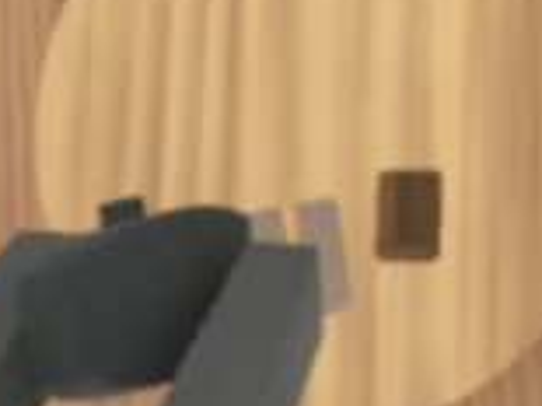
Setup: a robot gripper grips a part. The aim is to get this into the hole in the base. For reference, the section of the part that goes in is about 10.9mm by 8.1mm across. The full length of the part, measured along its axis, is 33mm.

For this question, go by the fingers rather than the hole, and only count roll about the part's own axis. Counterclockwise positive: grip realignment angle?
-17°
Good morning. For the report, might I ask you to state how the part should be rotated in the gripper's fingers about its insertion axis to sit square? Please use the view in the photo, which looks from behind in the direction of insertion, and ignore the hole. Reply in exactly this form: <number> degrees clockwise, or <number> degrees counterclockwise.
17 degrees clockwise
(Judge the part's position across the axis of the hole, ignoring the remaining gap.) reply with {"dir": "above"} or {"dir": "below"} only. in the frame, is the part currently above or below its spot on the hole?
{"dir": "above"}
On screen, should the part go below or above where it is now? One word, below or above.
below
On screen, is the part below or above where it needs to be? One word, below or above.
above
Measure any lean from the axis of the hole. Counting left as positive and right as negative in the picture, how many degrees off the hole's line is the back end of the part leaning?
21°
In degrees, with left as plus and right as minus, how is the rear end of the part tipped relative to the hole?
+21°
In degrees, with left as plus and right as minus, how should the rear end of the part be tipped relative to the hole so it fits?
-21°
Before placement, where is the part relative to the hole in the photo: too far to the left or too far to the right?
It's too far to the right.
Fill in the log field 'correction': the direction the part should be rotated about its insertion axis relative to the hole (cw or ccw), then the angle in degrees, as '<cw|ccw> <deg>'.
cw 14
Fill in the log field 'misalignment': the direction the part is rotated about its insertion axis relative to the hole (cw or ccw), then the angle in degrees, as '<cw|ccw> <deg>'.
ccw 14
